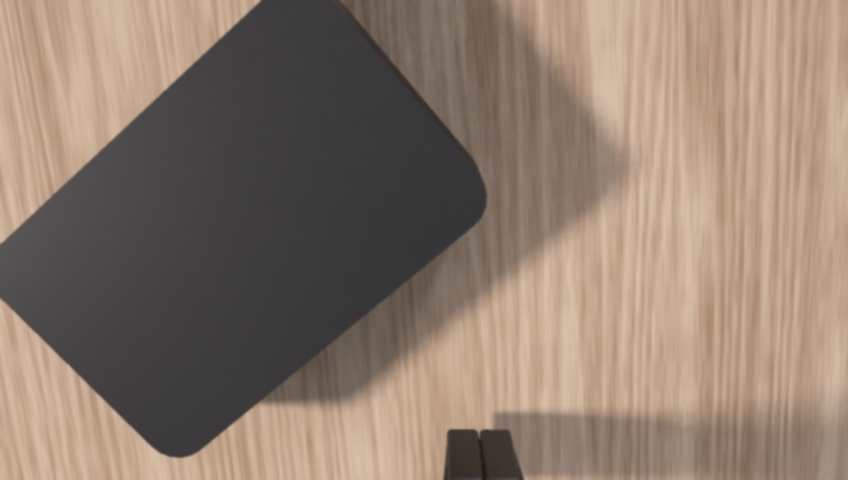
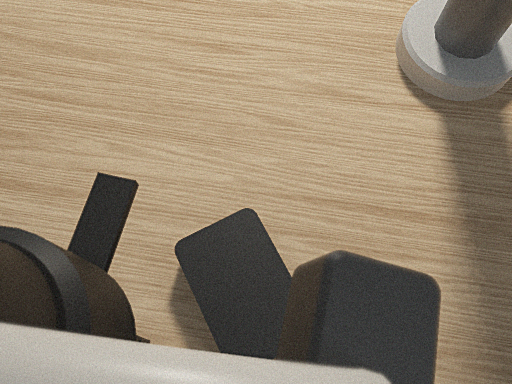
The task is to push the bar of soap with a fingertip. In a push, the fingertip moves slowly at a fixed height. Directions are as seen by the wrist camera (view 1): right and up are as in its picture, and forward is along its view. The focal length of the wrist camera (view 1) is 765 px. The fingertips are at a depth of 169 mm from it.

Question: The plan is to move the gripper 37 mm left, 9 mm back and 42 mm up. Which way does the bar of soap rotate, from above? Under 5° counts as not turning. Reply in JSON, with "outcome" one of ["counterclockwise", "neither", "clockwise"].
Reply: {"outcome": "neither"}
